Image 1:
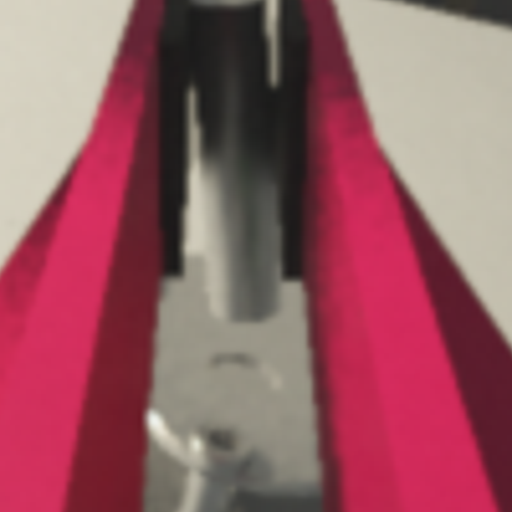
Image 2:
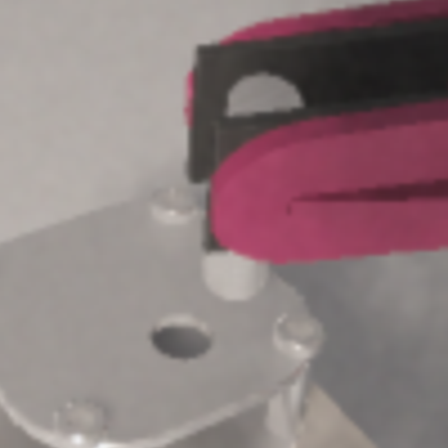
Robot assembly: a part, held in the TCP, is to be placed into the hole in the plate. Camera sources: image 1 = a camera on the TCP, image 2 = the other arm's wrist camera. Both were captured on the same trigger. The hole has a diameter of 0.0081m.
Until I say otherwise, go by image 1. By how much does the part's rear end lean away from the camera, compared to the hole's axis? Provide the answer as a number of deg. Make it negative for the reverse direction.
+1
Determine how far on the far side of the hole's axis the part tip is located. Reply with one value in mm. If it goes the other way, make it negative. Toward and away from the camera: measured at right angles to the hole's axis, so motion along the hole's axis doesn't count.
-5.5
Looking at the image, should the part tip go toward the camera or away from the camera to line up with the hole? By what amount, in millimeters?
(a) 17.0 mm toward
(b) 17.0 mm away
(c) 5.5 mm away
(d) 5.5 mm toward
c
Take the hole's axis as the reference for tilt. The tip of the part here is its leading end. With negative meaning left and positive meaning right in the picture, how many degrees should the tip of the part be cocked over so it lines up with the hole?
-17°
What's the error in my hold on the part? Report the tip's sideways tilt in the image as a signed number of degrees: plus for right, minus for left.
17°
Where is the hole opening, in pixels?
(243, 374)
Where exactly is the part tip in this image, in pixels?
(247, 304)
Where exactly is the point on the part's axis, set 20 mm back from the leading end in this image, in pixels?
(235, 127)
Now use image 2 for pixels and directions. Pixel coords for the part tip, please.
(234, 273)
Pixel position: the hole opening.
(182, 337)
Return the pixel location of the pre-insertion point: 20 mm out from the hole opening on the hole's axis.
(193, 216)
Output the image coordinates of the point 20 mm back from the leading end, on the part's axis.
(251, 179)
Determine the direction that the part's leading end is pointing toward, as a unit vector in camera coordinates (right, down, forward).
[-0.04, 0.55, 0.84]
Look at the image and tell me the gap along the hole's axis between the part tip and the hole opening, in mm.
12.6 mm
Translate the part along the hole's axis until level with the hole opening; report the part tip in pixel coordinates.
(225, 347)
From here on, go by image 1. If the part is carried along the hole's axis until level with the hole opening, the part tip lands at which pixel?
(220, 397)
